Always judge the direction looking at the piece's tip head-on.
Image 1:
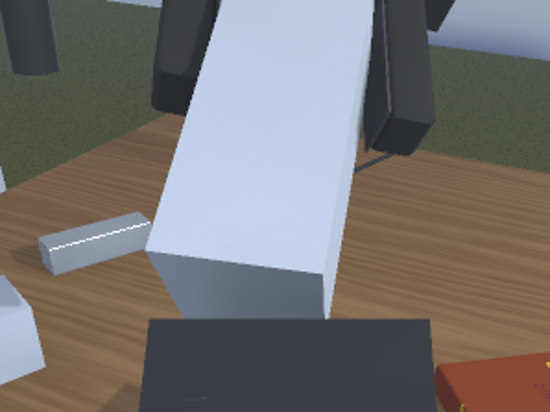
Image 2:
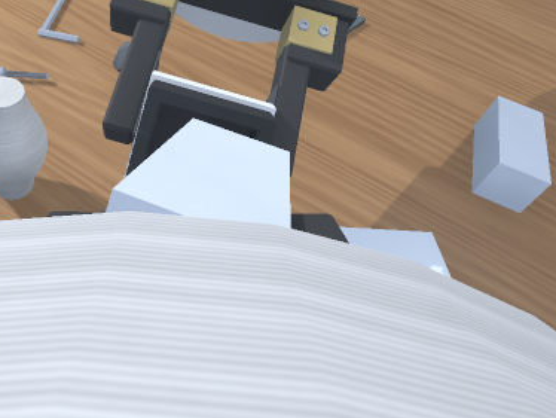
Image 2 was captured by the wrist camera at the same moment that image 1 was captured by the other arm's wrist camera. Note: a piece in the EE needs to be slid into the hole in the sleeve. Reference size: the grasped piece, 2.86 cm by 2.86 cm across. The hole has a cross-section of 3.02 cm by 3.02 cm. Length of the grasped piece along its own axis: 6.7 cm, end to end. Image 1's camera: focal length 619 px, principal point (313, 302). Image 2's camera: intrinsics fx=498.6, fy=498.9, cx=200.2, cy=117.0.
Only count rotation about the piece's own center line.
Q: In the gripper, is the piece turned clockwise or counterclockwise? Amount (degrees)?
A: 18° counterclockwise
